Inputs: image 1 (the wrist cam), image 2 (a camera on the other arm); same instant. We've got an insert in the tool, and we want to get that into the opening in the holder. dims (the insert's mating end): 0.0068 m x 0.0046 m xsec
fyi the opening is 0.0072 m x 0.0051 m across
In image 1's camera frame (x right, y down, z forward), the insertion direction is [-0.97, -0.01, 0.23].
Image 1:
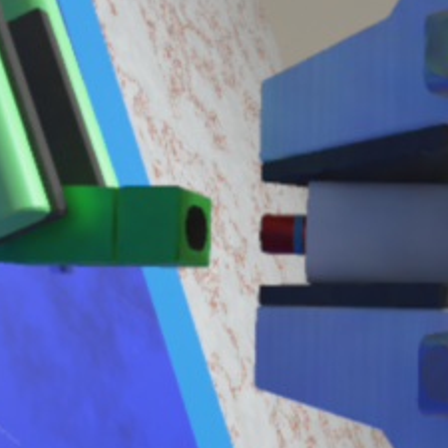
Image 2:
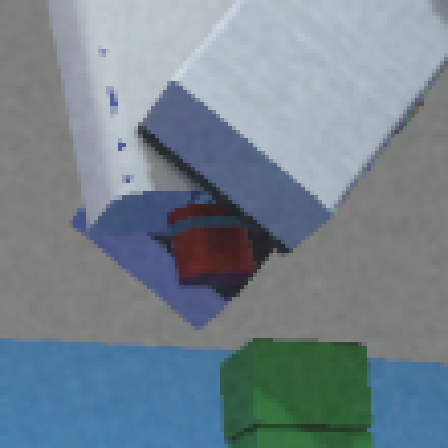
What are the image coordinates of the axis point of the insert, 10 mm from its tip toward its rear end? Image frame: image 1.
(350, 236)

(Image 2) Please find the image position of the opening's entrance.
(291, 351)

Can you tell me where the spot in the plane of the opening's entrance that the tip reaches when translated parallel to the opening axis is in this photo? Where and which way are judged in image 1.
(215, 233)

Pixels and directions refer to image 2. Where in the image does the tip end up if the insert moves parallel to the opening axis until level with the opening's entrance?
(222, 348)

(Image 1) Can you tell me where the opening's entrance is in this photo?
(196, 228)

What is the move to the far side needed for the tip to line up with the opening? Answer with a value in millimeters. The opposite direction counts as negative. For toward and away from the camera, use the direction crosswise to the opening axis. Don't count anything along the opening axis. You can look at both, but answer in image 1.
-6.2

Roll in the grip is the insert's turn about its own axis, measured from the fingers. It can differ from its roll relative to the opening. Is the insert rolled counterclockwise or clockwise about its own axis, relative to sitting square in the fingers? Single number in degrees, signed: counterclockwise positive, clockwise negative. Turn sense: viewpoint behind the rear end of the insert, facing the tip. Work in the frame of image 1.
2

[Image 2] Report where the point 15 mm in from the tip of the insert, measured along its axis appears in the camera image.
(186, 115)

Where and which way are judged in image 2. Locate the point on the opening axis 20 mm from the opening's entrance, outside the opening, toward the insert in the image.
(271, 129)

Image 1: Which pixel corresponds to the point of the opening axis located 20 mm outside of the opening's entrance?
(377, 228)

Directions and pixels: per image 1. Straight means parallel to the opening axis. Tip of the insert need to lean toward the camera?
No

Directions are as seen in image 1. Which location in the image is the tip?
(264, 234)

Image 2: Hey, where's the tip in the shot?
(217, 279)

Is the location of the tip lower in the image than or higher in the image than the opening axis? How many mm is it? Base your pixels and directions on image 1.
0.6 mm lower

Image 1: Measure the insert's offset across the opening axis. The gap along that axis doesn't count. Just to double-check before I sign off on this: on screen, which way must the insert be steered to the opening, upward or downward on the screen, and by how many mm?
Upward, 0.6 mm

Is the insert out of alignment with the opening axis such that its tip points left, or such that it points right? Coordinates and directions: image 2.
Right

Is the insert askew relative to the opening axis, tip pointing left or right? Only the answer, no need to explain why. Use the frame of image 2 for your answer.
Right
